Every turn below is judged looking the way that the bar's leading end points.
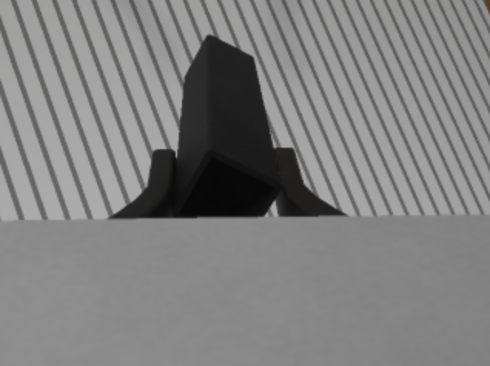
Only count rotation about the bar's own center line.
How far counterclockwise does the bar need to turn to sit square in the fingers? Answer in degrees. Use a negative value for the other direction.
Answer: 29
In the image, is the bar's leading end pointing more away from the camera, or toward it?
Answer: Away
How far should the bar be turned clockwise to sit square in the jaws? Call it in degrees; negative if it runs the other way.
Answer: -29
